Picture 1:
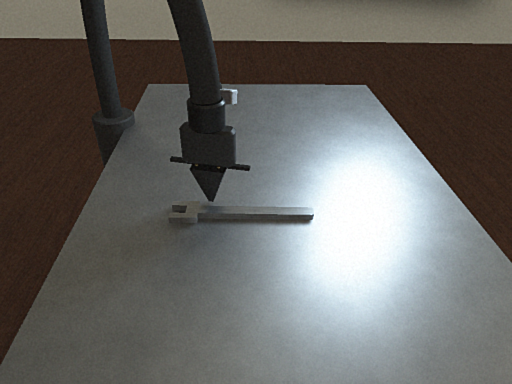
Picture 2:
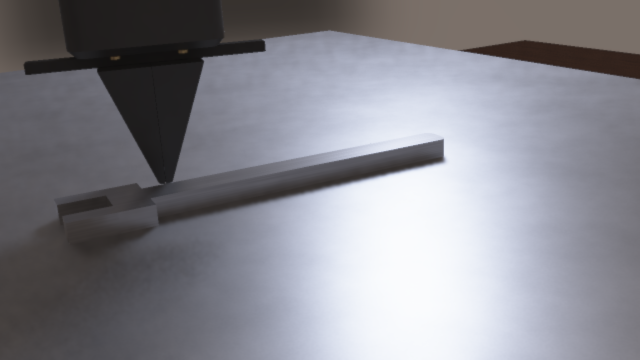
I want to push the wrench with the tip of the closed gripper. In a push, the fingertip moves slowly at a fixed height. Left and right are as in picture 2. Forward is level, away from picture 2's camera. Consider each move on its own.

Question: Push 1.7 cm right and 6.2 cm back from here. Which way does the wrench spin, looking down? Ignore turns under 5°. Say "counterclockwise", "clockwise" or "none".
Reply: counterclockwise

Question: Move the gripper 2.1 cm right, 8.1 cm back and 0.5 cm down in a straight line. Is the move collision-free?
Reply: No

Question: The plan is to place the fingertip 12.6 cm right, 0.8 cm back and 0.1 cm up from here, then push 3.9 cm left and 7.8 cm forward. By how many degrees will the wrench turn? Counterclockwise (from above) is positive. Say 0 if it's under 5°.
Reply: 30

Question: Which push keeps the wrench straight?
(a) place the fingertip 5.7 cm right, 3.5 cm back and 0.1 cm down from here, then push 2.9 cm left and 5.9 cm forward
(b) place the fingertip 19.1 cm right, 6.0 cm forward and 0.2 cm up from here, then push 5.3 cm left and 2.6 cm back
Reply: (b)

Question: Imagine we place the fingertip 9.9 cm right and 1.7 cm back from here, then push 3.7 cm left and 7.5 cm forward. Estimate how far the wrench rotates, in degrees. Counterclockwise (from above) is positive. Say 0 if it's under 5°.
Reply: 35

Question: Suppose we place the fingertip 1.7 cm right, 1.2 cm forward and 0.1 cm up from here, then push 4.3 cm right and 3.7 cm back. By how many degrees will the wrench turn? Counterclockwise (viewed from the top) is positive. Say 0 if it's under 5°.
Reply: 9

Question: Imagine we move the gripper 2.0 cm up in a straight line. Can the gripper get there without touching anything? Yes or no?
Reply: Yes

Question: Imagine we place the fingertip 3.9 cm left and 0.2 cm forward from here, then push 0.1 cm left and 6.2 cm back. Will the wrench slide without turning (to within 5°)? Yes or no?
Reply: No
